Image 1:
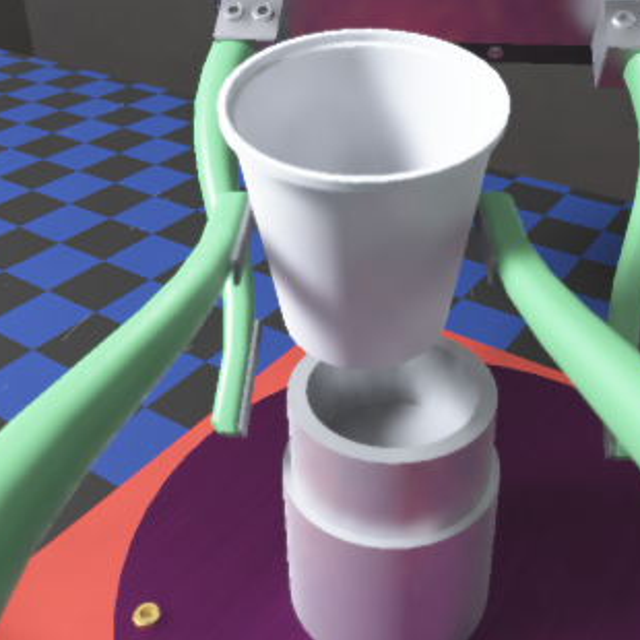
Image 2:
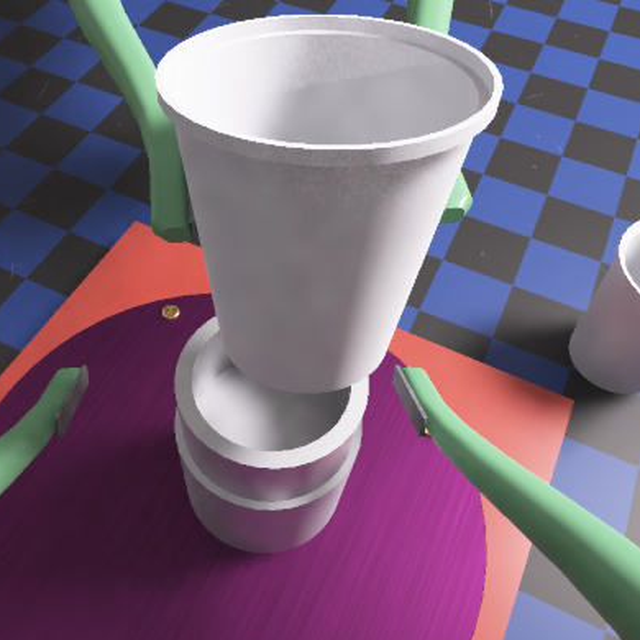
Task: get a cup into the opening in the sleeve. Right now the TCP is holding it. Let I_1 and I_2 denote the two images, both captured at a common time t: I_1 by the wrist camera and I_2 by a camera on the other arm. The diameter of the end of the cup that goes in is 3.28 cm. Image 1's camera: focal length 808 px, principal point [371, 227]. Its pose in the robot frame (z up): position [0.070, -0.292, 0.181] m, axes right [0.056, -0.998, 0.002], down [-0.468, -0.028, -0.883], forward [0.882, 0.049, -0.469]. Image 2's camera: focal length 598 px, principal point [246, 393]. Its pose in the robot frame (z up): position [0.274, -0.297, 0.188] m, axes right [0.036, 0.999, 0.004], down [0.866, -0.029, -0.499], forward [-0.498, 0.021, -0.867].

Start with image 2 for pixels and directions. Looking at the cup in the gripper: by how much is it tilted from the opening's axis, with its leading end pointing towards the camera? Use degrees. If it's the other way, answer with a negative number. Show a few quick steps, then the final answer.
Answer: If it were straight, the cup would be seen about 36° from end-on
It's seen about 48° from end-on
Its rear end leans 48 - 36 = 12° farther from the camera, so its leading end points closer to the camera
So: +12
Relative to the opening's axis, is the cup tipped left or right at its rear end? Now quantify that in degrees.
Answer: 2° left
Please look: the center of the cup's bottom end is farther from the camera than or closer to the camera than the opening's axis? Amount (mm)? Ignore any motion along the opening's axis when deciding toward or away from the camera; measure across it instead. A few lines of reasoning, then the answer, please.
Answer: Image 2: leading end at [303, 331], opening at [271, 378]
Image 1: leading end at [365, 306], opening at [392, 387]
Let g be the gap along the axis, d the offset away from image 2's camera, and s the offset to the right in image 2
s ≈ 5.7 mm
In image 2 it looks 9.7 mm out along the axis: 0.52 g + 0.85 d - 0.03 s = 9.7
In image 1 it looks 15.7 mm out along the axis: 0.78 g - 0.62 d + 0.12 s = 15.7
Solving: g = 19.2 mm, d = -0.1 mm
So: 0.1 mm closer
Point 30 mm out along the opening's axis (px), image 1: [394, 264]
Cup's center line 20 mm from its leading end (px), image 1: [365, 230]
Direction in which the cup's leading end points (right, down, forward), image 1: [0.00, 0.77, 0.64]
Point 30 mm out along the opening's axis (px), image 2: [278, 293]
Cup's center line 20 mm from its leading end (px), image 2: [311, 246]
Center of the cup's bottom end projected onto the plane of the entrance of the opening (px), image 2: [296, 382]
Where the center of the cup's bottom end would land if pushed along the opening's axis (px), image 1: [365, 382]
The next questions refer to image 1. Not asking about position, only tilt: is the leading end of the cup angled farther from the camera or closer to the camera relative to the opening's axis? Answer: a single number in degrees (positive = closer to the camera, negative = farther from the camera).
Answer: -12
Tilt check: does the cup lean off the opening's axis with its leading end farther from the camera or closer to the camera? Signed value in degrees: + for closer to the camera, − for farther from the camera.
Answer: -12
